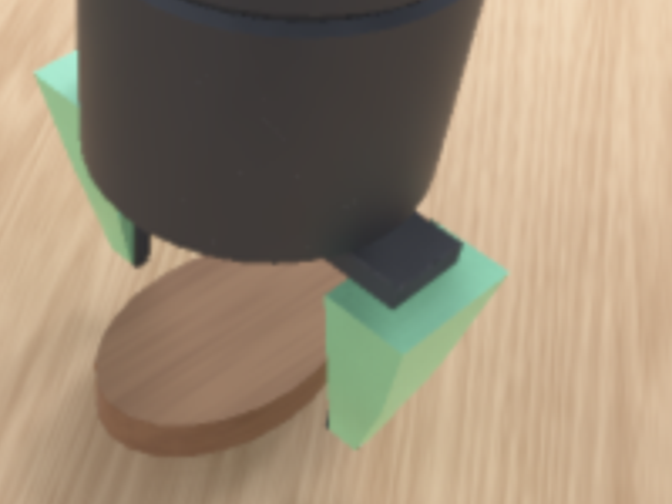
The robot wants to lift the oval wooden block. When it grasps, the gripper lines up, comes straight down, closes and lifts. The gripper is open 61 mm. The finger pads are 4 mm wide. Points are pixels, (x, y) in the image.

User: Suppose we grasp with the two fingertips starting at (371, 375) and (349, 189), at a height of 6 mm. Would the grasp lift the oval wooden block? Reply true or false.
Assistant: false
